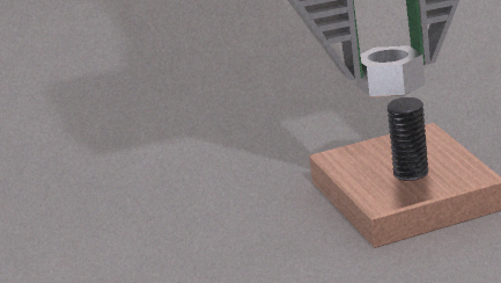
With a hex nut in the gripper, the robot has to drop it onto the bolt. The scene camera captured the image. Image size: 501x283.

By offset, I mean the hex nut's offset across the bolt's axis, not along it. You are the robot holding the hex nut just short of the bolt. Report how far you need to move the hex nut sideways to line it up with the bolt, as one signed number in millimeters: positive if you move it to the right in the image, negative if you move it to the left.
+3 mm

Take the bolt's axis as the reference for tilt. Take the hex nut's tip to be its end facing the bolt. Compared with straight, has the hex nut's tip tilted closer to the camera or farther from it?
Closer to the camera.

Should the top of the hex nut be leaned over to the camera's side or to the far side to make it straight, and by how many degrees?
To the camera's side, 4.0 degrees.

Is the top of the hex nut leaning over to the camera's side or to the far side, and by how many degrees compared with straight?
To the far side, 4.0 degrees.
